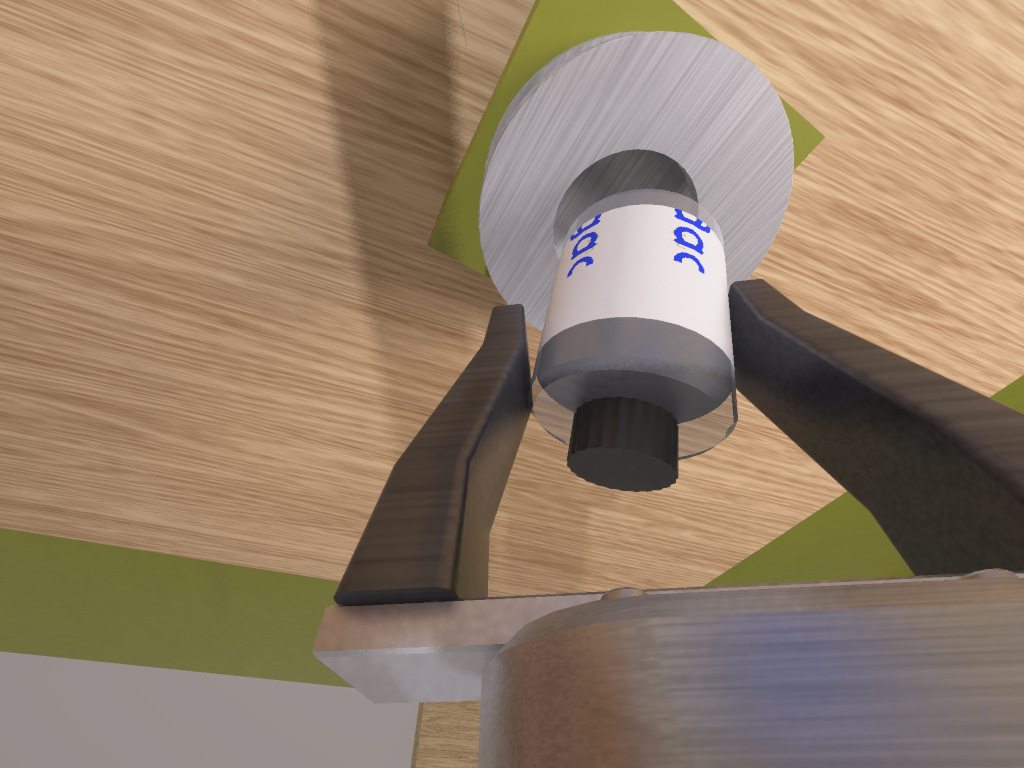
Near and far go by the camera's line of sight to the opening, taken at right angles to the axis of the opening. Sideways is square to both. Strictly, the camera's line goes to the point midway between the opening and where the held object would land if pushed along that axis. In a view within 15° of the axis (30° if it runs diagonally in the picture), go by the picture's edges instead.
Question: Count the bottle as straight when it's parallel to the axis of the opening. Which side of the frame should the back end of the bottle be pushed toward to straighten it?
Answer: Right

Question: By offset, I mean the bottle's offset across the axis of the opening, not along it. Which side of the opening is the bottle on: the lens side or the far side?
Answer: the far side

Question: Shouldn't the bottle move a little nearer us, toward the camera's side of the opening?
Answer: Yes

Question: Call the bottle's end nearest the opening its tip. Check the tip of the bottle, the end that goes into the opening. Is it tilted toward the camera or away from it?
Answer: Toward the camera
